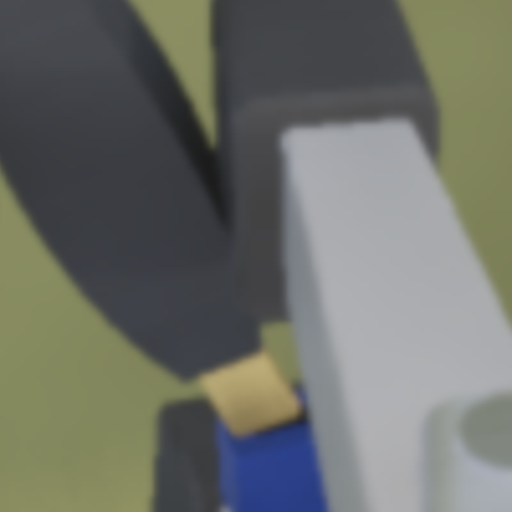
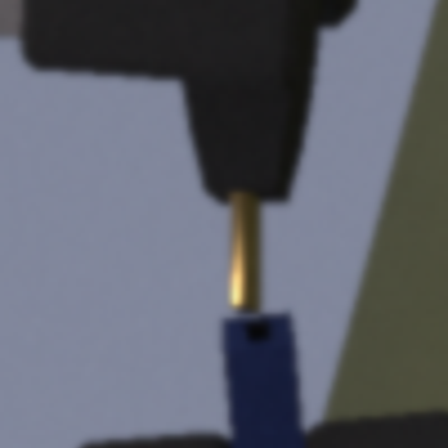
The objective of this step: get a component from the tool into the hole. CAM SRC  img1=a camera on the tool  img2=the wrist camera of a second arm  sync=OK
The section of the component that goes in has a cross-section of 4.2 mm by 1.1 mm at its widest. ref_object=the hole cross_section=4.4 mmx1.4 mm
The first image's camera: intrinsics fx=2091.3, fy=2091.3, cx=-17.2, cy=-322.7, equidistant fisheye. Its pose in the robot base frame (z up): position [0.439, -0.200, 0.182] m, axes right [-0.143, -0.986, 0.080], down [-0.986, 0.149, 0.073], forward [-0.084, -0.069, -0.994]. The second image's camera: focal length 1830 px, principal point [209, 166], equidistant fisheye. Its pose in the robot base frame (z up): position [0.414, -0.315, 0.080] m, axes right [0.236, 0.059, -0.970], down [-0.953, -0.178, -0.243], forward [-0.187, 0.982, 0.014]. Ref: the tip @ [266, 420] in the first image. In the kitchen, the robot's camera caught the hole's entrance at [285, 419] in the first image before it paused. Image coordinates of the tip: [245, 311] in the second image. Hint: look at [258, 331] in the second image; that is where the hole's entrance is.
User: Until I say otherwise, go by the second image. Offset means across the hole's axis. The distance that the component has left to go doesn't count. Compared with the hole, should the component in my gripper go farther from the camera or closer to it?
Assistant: It should go closer to the camera.
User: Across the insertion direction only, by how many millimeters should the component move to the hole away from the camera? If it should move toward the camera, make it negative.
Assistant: -1.3 mm
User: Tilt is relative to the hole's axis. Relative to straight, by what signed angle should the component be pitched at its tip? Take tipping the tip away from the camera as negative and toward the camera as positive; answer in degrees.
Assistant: -20°
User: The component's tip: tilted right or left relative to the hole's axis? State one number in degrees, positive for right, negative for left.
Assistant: -6
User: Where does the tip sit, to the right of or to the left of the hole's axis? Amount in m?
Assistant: 0.0006 m left
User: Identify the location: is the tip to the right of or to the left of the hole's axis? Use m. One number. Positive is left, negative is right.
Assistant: 0.0006
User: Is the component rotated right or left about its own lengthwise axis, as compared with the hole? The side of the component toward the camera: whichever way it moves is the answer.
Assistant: Left
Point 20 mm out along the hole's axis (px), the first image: [275, 138]
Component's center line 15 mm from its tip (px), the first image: [155, 232]
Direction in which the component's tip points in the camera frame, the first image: [0.45, 0.83, 0.33]
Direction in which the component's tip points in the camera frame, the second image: [-0.01, 0.99, -0.17]
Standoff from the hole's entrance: 0.0009 m
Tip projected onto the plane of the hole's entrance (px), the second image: [247, 326]
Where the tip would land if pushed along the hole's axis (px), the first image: [267, 431]
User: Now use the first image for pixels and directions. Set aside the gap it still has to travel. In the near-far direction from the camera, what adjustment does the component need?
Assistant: Move it farther from the camera.
